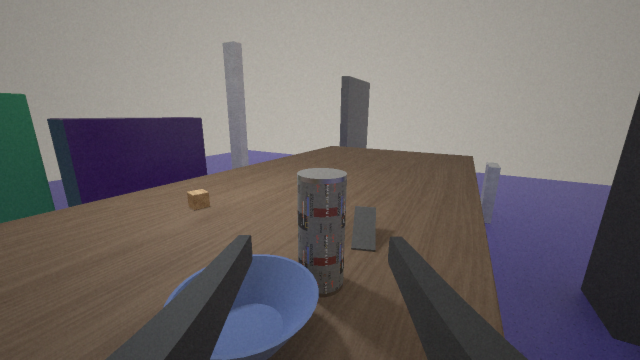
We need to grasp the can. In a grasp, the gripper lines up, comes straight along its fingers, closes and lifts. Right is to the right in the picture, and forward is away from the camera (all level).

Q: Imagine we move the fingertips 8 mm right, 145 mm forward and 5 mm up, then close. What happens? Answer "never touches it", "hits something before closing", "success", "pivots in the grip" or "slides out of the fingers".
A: success

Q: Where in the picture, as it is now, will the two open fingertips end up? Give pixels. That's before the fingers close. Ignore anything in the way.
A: (294, 173) and (361, 174)

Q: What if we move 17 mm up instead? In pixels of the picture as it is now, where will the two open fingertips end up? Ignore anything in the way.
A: (250, 216) and (391, 218)

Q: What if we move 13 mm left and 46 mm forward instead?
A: (249, 213) and (351, 214)

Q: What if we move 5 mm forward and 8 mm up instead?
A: (253, 228) and (387, 229)

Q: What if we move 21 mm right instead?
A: (293, 247) and (430, 248)
